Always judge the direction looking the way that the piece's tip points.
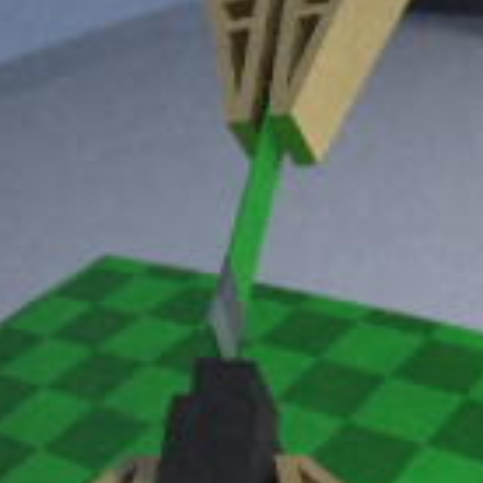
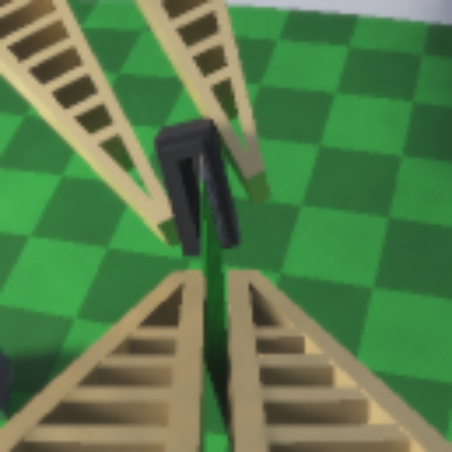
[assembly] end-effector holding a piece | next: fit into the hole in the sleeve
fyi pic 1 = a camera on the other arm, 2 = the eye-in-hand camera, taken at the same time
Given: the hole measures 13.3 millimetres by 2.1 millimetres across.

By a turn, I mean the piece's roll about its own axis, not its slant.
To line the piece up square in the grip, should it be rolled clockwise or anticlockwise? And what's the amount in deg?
Clockwise, 13°
